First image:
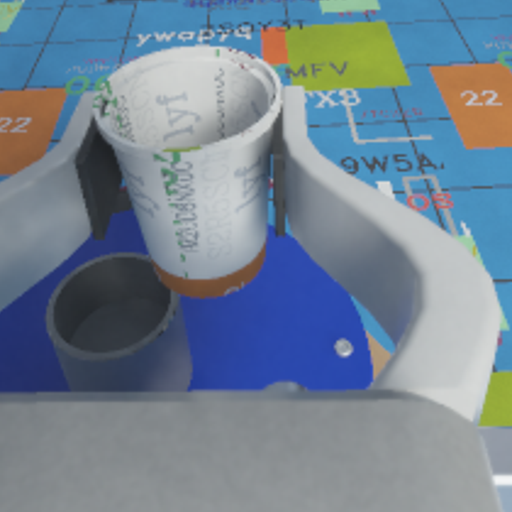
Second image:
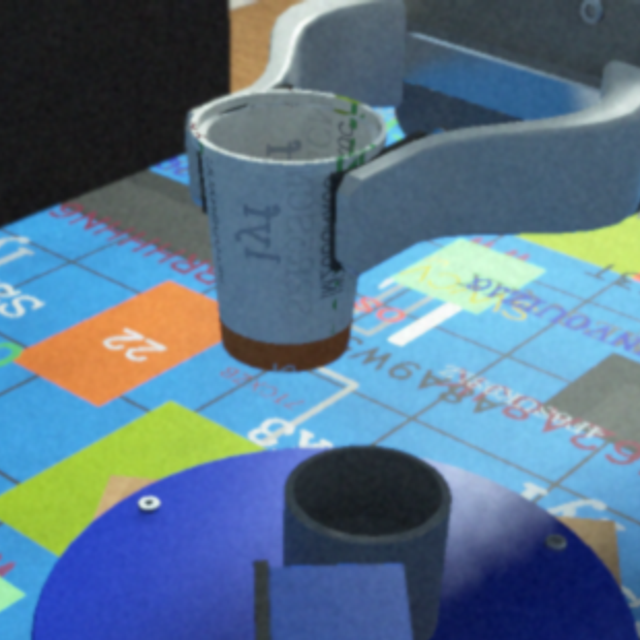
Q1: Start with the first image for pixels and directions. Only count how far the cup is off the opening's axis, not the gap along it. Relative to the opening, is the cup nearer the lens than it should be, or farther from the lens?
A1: Nearer

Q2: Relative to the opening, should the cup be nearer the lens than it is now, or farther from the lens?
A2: Farther

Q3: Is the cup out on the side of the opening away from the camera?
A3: No

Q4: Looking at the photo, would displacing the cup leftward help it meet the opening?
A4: Yes

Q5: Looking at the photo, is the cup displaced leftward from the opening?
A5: No

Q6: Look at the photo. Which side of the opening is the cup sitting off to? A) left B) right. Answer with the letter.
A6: B
